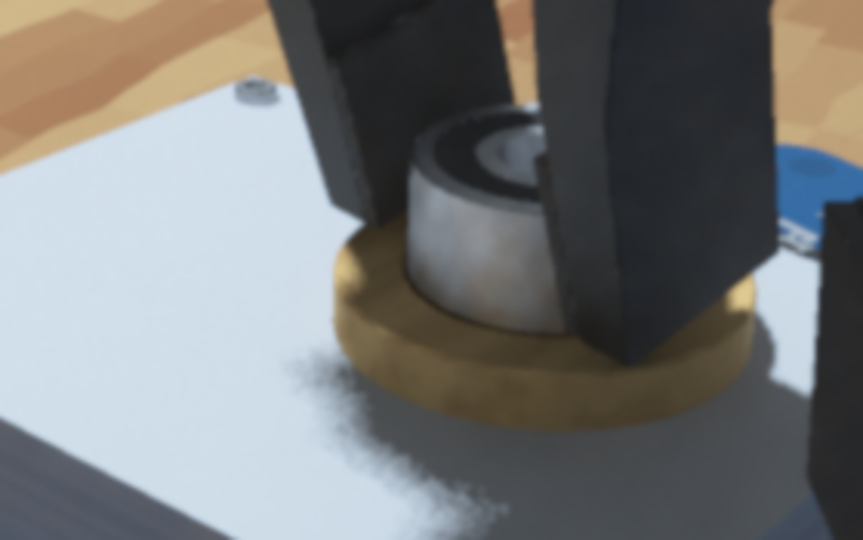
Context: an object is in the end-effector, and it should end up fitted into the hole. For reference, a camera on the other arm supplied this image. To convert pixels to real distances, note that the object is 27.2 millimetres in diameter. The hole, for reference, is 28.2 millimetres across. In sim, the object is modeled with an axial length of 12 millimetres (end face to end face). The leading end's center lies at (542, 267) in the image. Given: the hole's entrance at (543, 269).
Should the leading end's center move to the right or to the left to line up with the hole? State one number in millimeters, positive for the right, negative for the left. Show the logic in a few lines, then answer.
Leading end at (542, 267), hole at (543, 269)
Gap along the axis ≈ 0.2 mm
Pushed straight in, it lands at (542, 269)
Its miss has a component of 1.1 px to the left
Scale that way ≈ 9.95 px/mm
Offset = 1.1 / 9.95 = 0.1 mm
Answer: 0.1
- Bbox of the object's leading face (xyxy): [408, 210, 677, 332]
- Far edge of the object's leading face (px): (546, 211)
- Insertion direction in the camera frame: [-0.01, 0.90, 0.44]
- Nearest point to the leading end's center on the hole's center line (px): (543, 267)
